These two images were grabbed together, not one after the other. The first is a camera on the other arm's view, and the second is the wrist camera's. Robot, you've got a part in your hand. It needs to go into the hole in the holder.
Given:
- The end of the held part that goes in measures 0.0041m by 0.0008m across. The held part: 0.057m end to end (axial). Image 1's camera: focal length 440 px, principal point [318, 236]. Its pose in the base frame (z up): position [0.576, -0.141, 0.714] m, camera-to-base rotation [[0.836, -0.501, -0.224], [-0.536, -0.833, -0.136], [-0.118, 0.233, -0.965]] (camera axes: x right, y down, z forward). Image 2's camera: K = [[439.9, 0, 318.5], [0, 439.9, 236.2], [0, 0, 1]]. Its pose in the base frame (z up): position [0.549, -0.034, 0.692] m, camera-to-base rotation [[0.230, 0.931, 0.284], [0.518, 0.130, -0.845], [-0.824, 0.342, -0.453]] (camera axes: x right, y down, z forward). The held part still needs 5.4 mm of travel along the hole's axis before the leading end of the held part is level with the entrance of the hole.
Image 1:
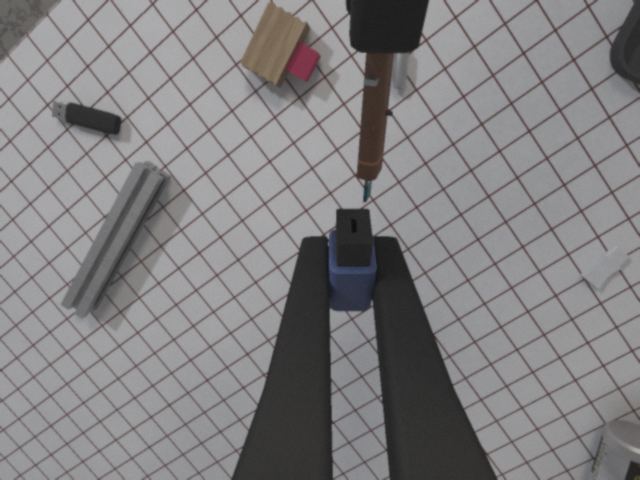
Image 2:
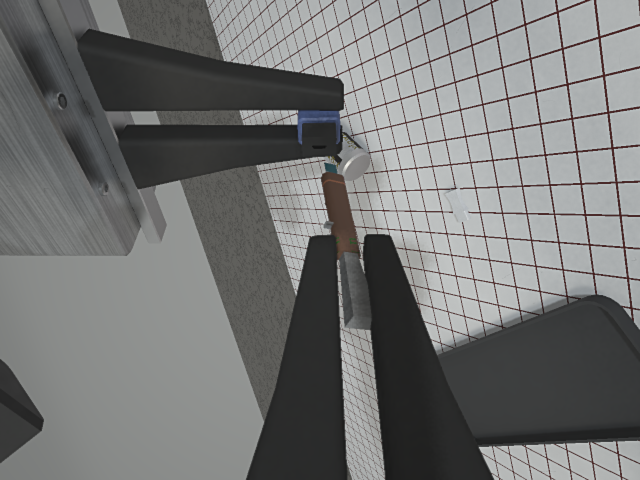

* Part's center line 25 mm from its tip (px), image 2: [341, 221]
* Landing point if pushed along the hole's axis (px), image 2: [329, 153]
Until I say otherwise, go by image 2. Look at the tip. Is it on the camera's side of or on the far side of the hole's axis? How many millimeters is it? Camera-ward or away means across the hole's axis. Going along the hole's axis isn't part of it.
3 mm to the far side
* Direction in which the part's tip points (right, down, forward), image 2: [-0.11, -0.74, 0.66]
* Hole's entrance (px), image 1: [354, 225]
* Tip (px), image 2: [329, 164]
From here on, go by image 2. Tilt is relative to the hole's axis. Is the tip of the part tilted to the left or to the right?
The tip is tilted to the left.
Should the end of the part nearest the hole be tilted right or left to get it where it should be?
right
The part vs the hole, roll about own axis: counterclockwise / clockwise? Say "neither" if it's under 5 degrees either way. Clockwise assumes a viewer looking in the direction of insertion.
Clockwise
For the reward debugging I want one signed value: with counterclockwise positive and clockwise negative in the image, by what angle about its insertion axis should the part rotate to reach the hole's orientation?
22°
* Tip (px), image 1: [367, 197]
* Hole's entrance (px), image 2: [319, 147]
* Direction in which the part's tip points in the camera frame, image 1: [0.00, 0.75, 0.66]
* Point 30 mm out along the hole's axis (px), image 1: [364, 103]
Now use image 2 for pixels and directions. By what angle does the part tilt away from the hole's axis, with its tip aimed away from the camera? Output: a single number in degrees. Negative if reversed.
0
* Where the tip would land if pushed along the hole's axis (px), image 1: [365, 215]
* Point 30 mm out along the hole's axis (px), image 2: [320, 214]
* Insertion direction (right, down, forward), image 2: [-0.01, -0.74, 0.67]
